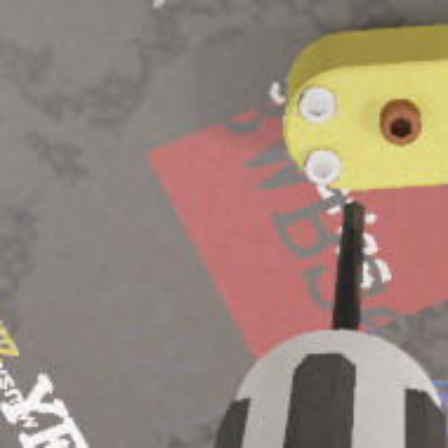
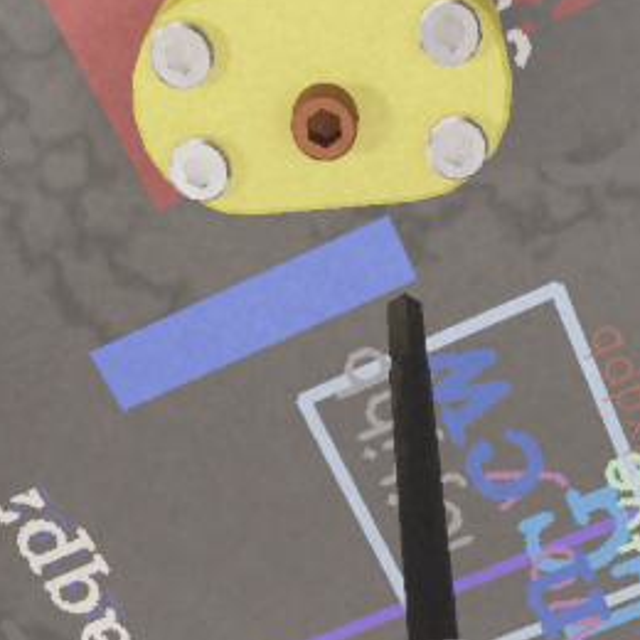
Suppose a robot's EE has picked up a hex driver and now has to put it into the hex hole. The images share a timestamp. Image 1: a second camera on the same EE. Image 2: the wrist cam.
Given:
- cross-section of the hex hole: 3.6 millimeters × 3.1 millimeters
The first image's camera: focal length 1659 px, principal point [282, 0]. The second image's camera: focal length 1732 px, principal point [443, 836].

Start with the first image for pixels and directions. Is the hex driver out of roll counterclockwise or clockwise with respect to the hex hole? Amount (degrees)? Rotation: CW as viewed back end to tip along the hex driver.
7° clockwise
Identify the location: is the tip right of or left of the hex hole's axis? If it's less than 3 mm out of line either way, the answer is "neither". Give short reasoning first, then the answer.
Tip at [354, 210], hex hole at [401, 127]
Gap along the axis ≈ 35.1 mm
Pushed straight in, it lands at [352, 100]
Its miss has a component of 47.0 px left
Scale that way ≈ 6.81 px/mm
Offset = 47.0 / 6.81 = 6.9 mm
Final answer: Left
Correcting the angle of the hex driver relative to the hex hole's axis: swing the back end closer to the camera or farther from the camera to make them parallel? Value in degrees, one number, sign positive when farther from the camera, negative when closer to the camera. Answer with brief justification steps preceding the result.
Tip at [354, 210]
50 mm back along its center line: [340, 396]
If it were straight, that would be at [358, 444]
The difference has a component of 46.7 px closer to the camera
At about 8.73 px/mm, that's 46.7 / 8.73 = 5.3 mm
Its back end leans asin(5.3 / 50) = 6° that way, so its tip points farther from the camera
Final answer: 6
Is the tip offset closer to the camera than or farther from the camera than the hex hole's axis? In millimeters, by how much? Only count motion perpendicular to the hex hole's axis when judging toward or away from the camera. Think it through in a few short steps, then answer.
The first image: tip at [354, 210], hex hole at [401, 127]
The second image: tip at [404, 310], hex hole at [324, 128]
Let g be the gap along the axis, d the offset away from the first image's camera, and s the offset to the right in the first image
s ≈ -6.9 mm
In the first image it looks 10.0 mm out along the axis: 0.41 g + 0.91 d + 0.03 s = 10.0
In the second image it looks 12.0 mm out along the axis: 0.26 g - 0.94 d + 0.2 s = 12.0
Solving: g = 35.0 mm, d = -4.6 mm
Final answer: 4.6 mm closer
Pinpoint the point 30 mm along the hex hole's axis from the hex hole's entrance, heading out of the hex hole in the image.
[408, 222]
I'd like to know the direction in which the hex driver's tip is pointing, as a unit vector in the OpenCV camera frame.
[0.07, -0.24, 0.97]
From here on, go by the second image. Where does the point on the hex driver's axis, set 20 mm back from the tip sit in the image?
[416, 444]
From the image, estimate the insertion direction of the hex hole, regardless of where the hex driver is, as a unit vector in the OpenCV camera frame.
[-0.02, -0.60, 0.80]
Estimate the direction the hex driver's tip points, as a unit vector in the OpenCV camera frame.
[-0.06, -0.68, 0.73]
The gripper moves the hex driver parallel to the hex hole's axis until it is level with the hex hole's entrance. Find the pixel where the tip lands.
[402, 176]
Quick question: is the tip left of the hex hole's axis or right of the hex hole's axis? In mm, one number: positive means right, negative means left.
7.4
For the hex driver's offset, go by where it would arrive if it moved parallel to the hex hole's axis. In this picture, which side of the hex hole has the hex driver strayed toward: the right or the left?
It has strayed toward the right.
